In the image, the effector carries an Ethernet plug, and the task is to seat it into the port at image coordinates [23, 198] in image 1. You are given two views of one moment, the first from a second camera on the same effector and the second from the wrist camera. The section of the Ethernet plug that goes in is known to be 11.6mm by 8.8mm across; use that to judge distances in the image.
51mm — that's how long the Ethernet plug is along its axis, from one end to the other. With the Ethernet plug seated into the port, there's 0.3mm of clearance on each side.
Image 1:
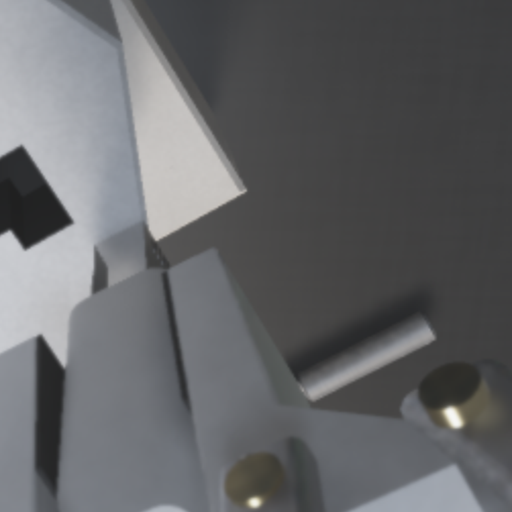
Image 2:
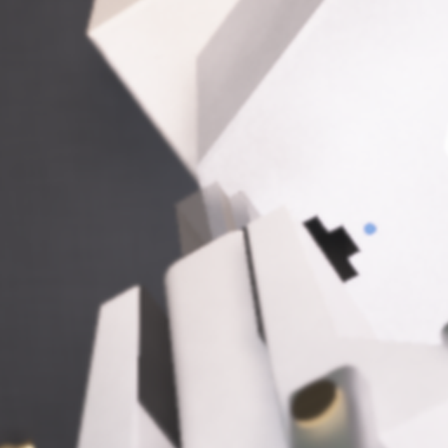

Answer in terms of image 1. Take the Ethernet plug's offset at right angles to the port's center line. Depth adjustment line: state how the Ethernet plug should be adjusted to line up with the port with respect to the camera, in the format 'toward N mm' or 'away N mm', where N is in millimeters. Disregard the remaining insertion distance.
toward 9.9 mm
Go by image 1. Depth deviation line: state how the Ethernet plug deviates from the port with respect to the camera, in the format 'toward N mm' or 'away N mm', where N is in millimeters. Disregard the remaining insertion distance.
away 9.9 mm
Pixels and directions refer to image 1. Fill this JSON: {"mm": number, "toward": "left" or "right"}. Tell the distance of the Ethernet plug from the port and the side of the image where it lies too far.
{"mm": 12.8, "toward": "right"}
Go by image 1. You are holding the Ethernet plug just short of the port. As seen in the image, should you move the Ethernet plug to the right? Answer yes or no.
No
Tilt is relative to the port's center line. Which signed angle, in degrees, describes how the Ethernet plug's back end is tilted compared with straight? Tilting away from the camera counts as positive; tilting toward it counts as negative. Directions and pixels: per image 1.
-2°
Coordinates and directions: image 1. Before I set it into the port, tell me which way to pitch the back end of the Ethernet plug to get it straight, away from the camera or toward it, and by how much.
Away from the camera by 2°
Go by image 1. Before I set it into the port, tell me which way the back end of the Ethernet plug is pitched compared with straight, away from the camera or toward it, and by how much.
Toward the camera by 2°
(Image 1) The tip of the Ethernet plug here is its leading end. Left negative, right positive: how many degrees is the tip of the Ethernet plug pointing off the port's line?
5°
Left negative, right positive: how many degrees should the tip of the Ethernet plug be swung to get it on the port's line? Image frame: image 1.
-5°
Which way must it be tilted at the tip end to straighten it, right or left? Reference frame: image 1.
left
